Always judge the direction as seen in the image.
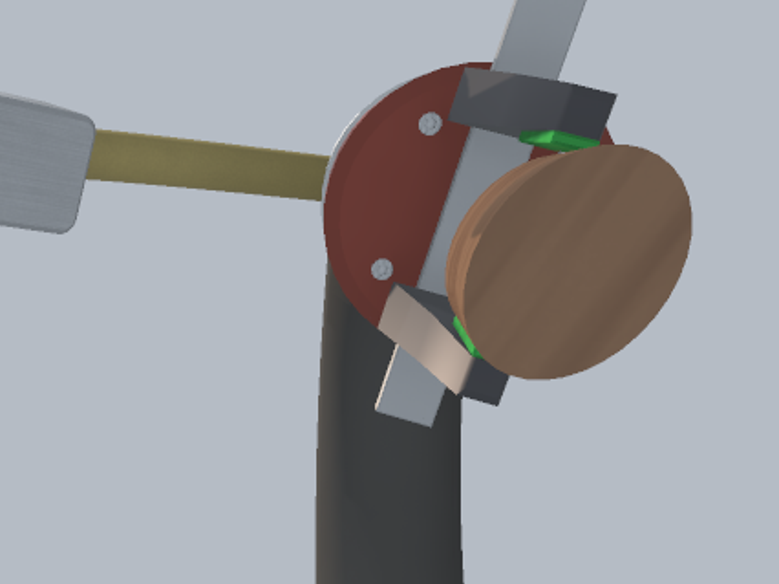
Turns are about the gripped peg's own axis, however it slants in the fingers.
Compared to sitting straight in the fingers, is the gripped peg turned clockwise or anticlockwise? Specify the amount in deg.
clockwise, 16.9°
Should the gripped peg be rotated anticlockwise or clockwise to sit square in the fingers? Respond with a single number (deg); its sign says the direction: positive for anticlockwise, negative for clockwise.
16.9
